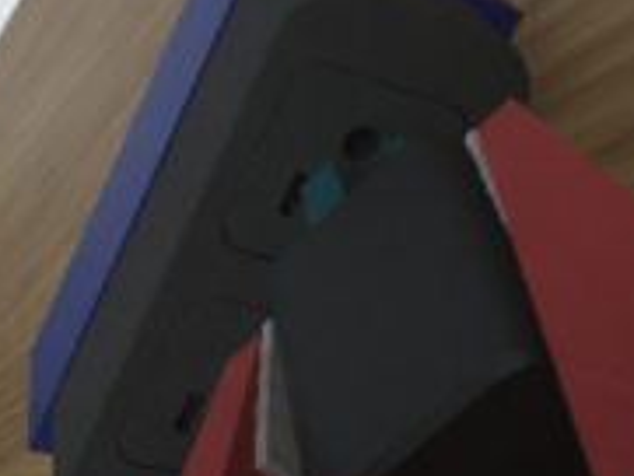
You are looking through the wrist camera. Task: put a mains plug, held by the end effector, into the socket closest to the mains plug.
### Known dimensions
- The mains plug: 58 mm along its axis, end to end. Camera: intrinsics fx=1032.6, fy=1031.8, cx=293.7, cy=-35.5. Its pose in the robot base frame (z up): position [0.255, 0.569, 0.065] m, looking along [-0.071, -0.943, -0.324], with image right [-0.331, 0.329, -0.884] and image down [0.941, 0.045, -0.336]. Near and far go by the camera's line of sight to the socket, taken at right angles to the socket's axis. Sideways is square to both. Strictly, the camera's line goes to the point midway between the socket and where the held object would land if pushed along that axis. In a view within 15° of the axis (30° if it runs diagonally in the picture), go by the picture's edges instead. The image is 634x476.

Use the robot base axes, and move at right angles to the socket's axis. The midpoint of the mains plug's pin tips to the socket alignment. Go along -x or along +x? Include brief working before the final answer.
Move right ≈ -3.5 mm, along [-0.75, 0.22, -0.62]
Move to the far side ≈ -0.3 mm, along [0.60, -0.18, -0.78]
x: -3.5 × -0.75 + -0.3 × 0.6 = 2.4 mm
So: +x

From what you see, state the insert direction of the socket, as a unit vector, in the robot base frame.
[-0.28, -0.96, 0.00]

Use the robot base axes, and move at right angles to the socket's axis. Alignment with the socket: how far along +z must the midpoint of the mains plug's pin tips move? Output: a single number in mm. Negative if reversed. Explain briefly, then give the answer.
Move right ≈ -3.5 mm, along [-0.75, 0.22, -0.62]
Move to the far side ≈ -0.3 mm, along [0.60, -0.18, -0.78]
z: -3.5 × -0.62 + -0.3 × -0.78 = 2.4 mm
So: 2.4

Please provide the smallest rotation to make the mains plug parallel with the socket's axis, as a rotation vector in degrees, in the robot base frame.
[-3, 1, 4]

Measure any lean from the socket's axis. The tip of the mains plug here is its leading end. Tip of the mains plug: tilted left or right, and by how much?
Right by 5°

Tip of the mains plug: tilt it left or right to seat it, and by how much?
Left by 5°

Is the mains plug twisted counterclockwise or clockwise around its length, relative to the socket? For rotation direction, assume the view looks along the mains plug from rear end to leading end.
Clockwise

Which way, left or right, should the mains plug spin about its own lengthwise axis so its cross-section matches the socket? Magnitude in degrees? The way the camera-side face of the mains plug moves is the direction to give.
Left, 20°

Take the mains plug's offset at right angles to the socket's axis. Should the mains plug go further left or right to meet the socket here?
left

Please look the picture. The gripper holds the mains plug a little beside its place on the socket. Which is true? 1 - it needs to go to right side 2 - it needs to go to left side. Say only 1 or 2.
2
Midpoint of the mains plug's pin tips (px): (372, 176)
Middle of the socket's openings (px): (346, 179)
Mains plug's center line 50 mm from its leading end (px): (474, 437)
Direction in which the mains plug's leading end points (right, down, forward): [-0.14, -0.36, 0.92]
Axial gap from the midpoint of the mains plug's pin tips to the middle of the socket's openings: 2.3 mm
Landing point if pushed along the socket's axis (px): (367, 168)
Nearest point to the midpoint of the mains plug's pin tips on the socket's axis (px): (351, 187)
